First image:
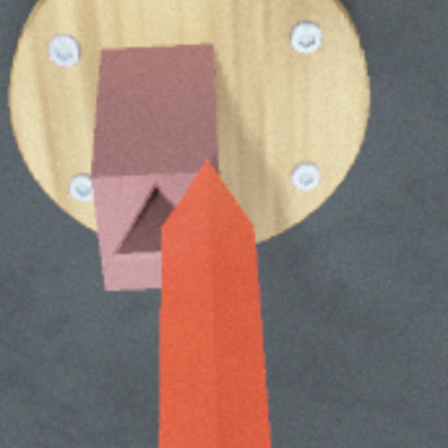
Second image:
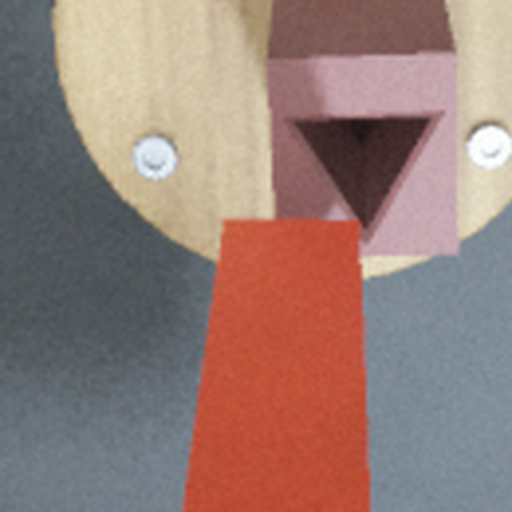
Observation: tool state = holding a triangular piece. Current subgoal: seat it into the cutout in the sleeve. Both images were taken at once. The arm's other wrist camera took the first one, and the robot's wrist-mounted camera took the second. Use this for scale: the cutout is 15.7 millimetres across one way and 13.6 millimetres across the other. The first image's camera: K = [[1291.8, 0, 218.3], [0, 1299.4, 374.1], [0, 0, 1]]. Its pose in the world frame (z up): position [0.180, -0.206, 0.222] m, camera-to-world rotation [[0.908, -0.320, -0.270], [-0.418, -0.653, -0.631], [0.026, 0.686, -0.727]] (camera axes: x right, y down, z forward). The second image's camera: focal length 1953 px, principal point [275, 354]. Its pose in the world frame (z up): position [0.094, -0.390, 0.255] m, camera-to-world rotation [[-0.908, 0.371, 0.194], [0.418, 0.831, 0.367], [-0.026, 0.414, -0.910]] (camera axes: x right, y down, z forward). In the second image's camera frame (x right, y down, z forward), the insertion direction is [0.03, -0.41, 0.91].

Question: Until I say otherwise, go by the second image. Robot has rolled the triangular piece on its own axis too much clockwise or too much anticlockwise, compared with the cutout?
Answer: clockwise

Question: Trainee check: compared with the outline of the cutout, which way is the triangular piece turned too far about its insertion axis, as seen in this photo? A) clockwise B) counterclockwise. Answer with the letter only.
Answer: A

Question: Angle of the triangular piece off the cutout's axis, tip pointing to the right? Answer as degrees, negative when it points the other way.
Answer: 0

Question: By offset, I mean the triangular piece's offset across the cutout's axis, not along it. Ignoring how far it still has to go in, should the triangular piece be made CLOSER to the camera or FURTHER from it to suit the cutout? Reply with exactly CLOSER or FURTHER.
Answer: CLOSER

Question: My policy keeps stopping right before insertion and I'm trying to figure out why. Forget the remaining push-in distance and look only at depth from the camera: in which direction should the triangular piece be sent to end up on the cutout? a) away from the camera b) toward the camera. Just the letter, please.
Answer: b
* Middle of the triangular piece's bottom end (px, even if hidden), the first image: [207, 203]
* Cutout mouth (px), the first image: [159, 233]
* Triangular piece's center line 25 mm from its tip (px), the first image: [211, 304]
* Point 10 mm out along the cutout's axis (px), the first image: [159, 270]
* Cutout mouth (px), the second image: [364, 158]
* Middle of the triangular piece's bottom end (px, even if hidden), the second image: [291, 254]
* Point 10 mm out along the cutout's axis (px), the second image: [365, 188]
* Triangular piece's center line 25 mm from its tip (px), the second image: [286, 345]
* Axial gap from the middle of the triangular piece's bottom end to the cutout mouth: 5.0 mm
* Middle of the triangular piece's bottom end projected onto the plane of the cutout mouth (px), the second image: [292, 238]
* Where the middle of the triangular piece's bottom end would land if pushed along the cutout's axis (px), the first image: [207, 185]
